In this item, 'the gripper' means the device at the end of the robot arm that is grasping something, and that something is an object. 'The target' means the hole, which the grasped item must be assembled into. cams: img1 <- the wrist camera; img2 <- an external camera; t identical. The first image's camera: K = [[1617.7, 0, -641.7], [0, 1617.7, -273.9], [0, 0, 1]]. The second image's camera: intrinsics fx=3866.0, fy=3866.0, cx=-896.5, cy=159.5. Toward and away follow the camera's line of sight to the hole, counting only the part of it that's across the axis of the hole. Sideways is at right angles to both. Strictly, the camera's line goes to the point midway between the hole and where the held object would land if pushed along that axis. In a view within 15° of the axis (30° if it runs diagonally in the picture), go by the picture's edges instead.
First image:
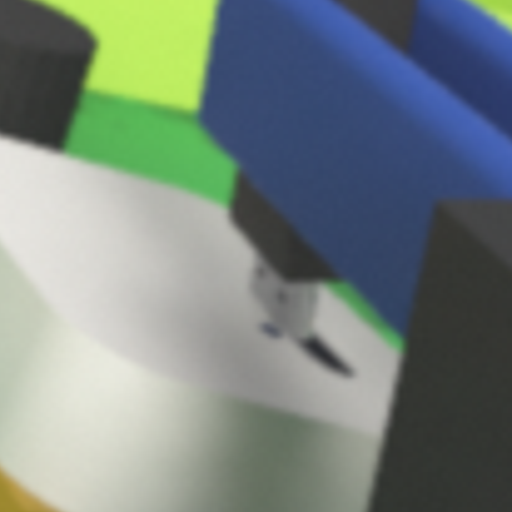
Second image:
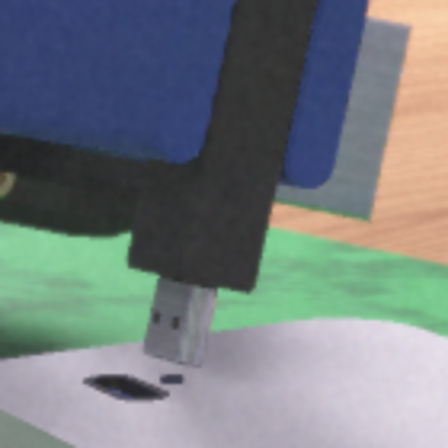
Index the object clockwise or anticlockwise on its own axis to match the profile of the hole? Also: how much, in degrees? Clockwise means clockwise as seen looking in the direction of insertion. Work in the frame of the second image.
Anticlockwise, 1°

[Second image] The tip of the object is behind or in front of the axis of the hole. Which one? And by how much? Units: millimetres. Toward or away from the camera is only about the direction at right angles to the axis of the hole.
Behind, 1.4 mm

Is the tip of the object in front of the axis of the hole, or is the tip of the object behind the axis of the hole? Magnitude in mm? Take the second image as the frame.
Behind, 1.4 mm

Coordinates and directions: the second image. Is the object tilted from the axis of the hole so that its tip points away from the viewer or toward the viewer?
Toward

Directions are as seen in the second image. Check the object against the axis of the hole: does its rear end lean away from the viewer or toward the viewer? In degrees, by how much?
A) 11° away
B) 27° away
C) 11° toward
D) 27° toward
A

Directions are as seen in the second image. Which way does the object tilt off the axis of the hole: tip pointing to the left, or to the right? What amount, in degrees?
Left, 14°

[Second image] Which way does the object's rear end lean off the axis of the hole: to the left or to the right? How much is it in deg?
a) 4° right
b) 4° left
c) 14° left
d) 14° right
d
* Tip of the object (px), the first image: x=278, y=313
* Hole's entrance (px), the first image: x=310, y=343
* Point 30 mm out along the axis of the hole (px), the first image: x=445, y=68
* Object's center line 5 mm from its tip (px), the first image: x=287, y=268
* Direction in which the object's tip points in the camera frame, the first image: [0.00, 0.96, 0.29]
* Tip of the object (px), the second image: x=171, y=361
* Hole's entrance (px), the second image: x=125, y=388
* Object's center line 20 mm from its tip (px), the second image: x=220, y=131
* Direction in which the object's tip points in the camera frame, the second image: [-0.20, 0.98, 0.04]
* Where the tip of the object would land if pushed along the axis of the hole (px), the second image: x=172, y=383
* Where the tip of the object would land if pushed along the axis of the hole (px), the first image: x=270, y=330

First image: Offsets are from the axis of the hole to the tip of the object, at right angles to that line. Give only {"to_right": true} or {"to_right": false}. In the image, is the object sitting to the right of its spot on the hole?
{"to_right": false}
